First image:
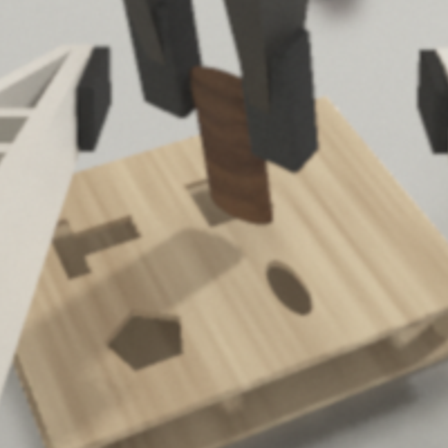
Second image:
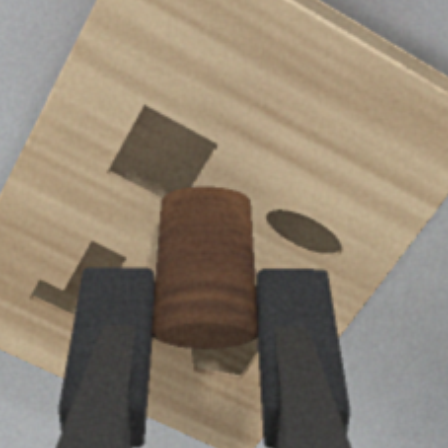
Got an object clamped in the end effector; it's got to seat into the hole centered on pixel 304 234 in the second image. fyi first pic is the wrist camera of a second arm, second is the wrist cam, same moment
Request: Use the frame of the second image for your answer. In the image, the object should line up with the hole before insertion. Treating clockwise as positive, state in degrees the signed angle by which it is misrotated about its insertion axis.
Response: -28.8°
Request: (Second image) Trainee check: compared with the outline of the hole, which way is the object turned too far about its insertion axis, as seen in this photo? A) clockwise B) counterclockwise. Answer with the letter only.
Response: B
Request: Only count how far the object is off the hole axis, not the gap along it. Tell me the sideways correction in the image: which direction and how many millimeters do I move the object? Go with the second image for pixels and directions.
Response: Right, 16.7 mm
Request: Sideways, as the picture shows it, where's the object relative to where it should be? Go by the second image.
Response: Too far left
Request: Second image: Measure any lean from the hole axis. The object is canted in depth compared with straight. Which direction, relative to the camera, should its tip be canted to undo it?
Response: Away from the camera
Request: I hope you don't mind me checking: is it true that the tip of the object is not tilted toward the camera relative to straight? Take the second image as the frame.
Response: No
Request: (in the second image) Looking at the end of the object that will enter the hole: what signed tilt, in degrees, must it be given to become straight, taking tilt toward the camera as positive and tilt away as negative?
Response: -7.8°
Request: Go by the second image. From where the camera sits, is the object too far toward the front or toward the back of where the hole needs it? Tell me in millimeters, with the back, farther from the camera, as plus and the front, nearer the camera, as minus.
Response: -9.6 mm
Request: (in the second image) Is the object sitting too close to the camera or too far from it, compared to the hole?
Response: Too close
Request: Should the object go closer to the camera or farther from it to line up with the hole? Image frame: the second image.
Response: Farther
